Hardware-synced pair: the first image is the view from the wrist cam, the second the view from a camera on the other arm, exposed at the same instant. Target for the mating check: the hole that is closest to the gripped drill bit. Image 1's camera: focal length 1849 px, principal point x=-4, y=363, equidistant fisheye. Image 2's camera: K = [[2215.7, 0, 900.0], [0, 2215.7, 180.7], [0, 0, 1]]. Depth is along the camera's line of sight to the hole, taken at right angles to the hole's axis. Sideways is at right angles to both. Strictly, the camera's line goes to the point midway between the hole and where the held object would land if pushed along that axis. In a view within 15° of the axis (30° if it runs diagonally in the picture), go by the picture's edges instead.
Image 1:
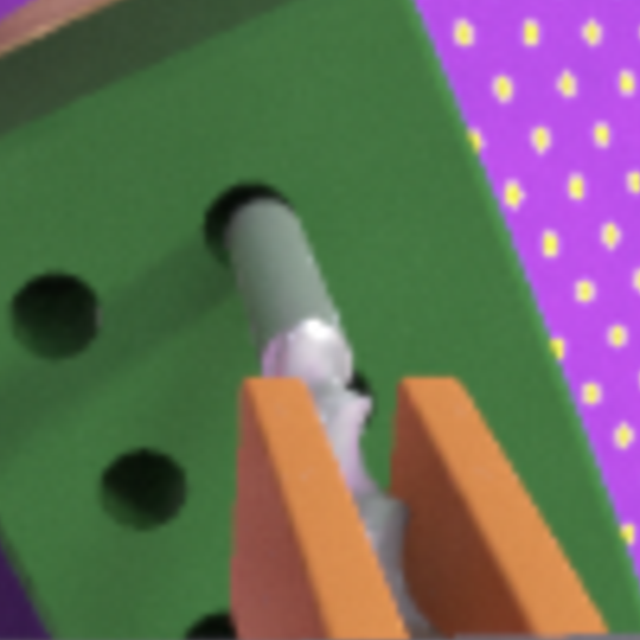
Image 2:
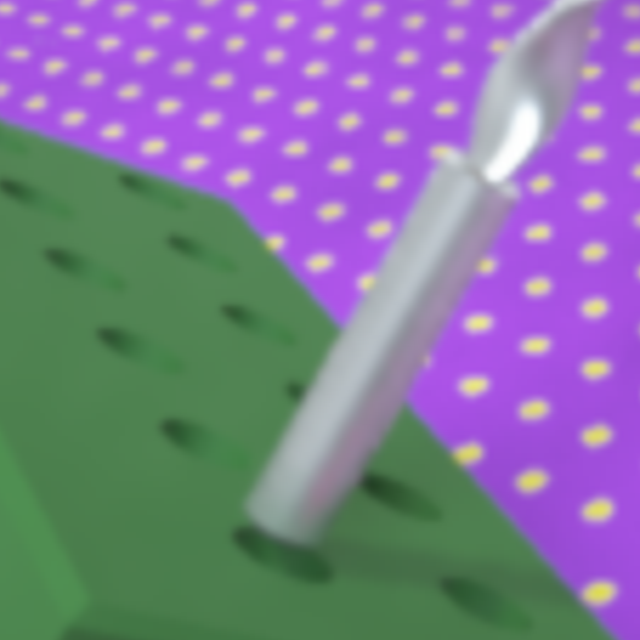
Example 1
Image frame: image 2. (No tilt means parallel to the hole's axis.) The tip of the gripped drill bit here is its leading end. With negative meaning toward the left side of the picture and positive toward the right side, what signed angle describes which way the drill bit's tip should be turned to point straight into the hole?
+2°

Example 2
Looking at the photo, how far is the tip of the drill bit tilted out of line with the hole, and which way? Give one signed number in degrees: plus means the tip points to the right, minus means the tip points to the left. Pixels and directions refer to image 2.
-2°

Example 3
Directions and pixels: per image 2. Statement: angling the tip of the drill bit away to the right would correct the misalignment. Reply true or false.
true

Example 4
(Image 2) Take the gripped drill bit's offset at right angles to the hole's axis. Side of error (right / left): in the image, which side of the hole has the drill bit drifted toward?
Left

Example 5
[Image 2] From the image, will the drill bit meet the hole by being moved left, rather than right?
No

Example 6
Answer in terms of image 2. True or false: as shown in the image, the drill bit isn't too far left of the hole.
False
